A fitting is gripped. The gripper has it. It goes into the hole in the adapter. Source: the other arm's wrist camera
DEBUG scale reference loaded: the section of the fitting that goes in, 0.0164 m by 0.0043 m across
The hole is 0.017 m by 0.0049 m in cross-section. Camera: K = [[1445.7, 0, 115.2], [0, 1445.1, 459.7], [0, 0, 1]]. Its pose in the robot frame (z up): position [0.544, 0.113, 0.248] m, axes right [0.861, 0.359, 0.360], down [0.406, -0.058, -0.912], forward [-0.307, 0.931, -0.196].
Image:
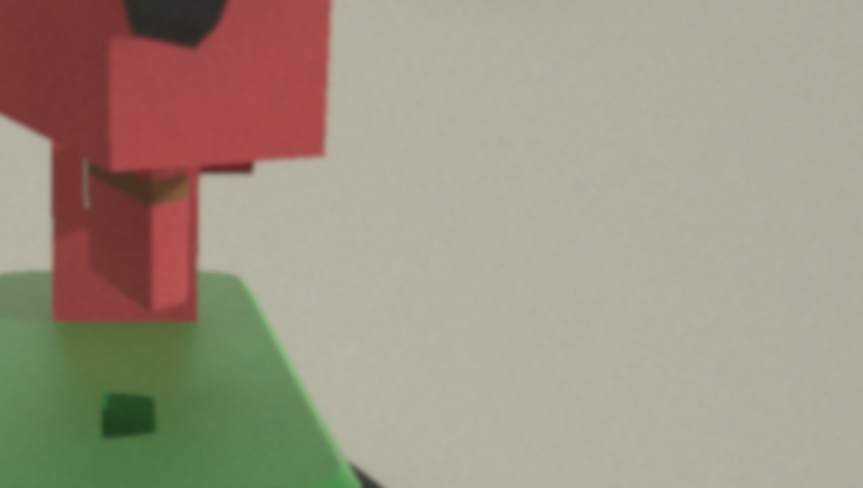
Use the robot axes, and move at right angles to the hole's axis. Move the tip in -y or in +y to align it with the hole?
-y
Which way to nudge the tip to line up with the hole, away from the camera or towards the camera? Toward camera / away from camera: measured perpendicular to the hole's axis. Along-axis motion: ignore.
towards
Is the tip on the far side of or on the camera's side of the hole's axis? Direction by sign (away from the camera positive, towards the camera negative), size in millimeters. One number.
2.3
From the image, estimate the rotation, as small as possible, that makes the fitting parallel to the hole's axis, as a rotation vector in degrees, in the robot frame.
[-5, -2, -2]
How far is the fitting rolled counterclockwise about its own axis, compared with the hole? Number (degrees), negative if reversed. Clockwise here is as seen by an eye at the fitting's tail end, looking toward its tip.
19
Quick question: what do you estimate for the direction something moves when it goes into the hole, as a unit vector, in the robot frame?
[0.31, 0.20, -0.93]
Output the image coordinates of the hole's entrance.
(128, 413)
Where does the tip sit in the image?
(139, 287)
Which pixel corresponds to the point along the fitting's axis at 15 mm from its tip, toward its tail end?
(138, 113)
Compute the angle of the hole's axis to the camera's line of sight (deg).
76°
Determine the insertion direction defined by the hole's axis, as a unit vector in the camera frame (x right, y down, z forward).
[0.00, 0.96, 0.27]
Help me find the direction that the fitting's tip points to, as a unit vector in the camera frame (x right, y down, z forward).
[0.01, 0.93, 0.36]
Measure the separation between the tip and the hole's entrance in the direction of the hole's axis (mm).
10.9 mm
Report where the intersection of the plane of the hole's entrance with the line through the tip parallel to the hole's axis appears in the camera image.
(138, 407)
